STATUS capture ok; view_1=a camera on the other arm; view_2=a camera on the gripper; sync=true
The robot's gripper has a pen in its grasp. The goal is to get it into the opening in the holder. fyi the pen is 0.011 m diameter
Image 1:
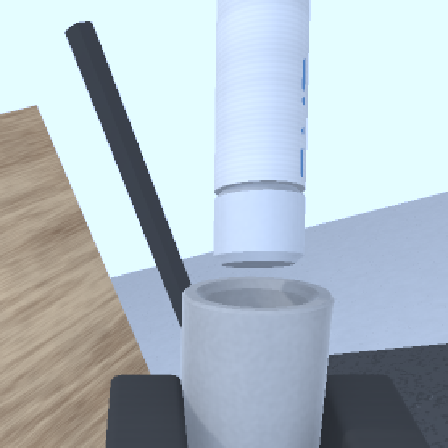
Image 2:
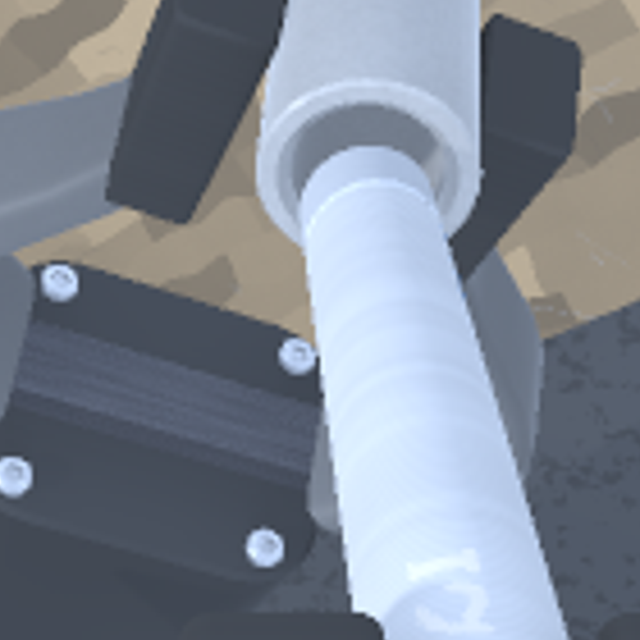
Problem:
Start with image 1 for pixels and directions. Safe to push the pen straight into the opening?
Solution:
No. Swing the pen's rear end 16° nearer to the camera, pivoting on its leading end. Then guide it straight in.
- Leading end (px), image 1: (257, 264)
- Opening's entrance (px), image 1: (256, 291)
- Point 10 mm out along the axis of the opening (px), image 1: (260, 210)
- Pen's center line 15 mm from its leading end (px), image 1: (260, 140)
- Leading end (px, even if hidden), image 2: (365, 205)
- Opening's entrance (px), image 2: (367, 179)
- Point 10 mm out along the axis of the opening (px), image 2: (362, 257)
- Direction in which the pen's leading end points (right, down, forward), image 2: [-0.02, -0.59, 0.80]
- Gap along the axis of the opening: 0.35 cm
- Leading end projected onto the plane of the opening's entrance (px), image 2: (367, 179)
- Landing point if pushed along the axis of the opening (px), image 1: (256, 291)

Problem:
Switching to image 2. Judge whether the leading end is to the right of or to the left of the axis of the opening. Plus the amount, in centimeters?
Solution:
0.00 cm
